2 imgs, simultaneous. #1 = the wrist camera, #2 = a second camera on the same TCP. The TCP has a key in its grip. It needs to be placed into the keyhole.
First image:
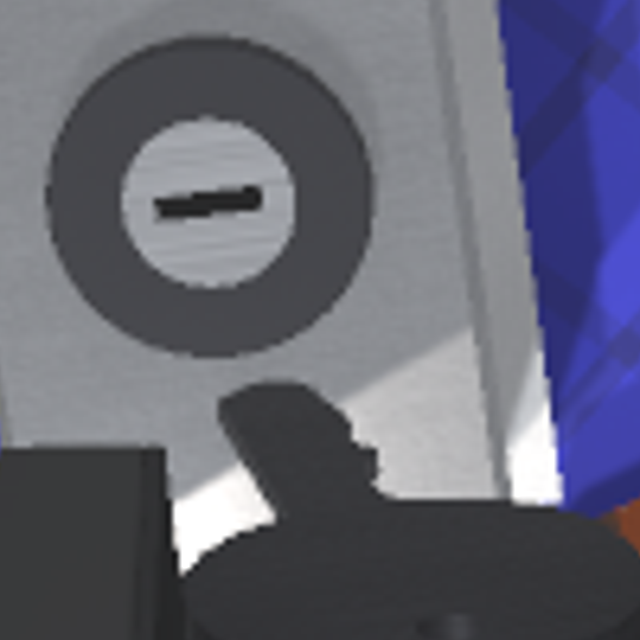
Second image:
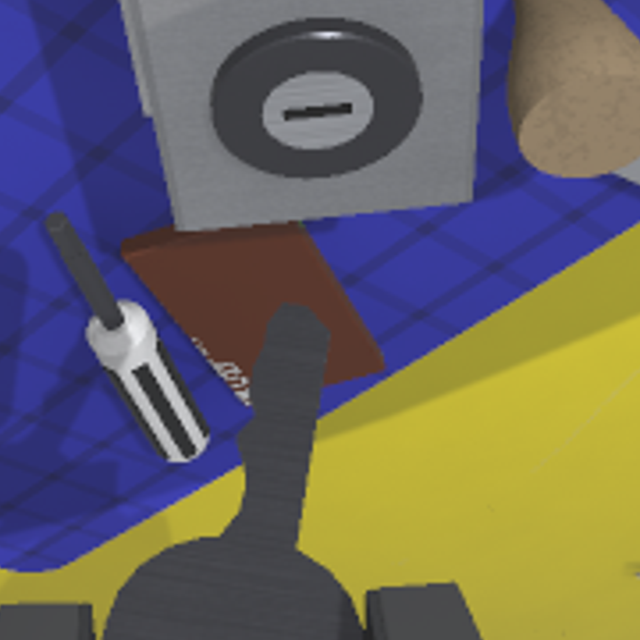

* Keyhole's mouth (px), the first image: (208, 203)
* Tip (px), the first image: (272, 393)
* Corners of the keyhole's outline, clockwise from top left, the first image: (153, 198), (260, 184), (264, 208), (157, 222)
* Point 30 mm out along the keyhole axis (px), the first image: (186, 304)
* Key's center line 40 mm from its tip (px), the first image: (408, 587)
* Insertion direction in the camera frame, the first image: [-0.04, -0.07, 1.00]
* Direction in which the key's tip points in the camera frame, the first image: [-0.26, -0.02, 0.97]
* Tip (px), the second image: (294, 308)
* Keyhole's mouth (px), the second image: (317, 111)
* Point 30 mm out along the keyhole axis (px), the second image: (341, 295)
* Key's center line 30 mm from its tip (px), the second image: (251, 550)
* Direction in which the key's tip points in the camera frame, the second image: [0.16, -0.79, 0.59]
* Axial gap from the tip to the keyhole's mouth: 35.3 mm
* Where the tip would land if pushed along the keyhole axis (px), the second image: (272, 85)
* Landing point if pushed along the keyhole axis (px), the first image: (284, 260)

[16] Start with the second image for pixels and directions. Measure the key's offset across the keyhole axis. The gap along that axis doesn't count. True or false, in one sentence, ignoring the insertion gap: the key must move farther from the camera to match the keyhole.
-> True, it must move farther from the camera.

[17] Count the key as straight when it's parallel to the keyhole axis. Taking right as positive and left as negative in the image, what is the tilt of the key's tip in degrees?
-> 13°

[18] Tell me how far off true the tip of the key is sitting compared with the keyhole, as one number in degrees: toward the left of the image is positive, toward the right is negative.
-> -13°

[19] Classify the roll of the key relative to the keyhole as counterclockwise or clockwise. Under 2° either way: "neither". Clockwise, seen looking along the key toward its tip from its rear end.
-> Clockwise

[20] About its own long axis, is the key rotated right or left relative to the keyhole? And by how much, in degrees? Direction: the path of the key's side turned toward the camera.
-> Right, 5°

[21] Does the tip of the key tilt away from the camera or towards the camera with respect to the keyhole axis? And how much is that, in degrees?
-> 0°

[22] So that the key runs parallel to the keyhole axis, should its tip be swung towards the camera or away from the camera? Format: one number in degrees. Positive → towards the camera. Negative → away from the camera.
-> 0

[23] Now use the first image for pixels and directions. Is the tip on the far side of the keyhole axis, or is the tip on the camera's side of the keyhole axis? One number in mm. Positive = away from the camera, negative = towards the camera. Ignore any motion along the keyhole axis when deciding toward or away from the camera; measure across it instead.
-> +4.0
